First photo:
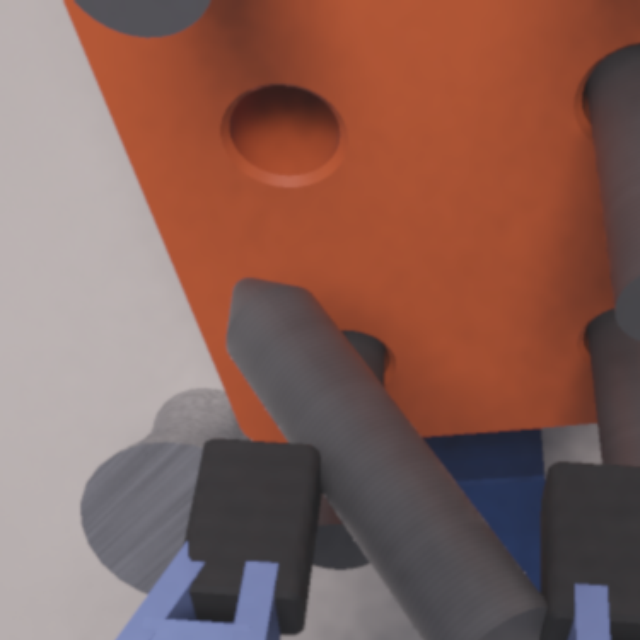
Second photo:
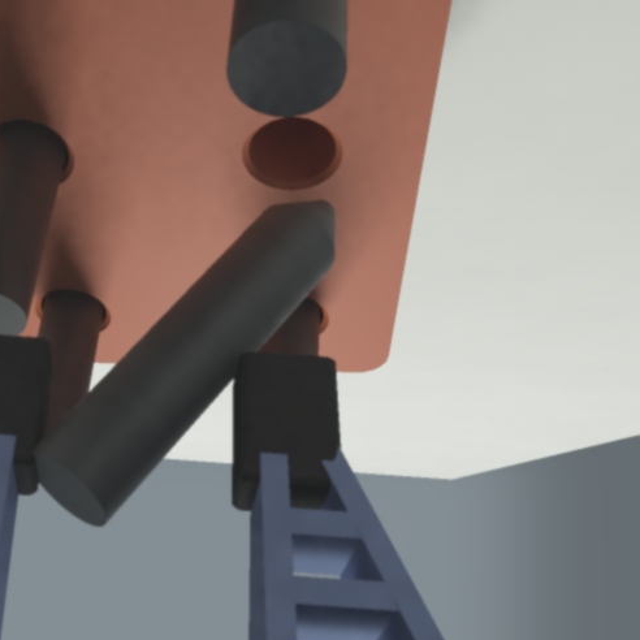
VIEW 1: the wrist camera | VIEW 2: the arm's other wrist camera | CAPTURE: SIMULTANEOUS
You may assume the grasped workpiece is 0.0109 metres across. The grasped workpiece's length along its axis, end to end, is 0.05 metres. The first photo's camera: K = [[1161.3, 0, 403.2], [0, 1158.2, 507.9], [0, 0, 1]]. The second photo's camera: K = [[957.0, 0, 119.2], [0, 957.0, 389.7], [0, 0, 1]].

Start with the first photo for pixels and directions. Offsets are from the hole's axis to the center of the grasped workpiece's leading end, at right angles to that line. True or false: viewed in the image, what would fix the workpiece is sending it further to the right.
True
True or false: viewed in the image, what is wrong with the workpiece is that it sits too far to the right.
False
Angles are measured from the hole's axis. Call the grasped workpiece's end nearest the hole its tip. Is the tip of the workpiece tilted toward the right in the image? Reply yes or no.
no
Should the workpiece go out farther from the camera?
No
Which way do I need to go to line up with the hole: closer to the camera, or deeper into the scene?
Closer to the camera.
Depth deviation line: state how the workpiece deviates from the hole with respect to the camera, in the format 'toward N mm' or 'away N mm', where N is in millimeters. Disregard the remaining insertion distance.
away 7.3 mm
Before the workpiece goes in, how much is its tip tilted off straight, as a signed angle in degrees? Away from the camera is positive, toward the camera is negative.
+6°
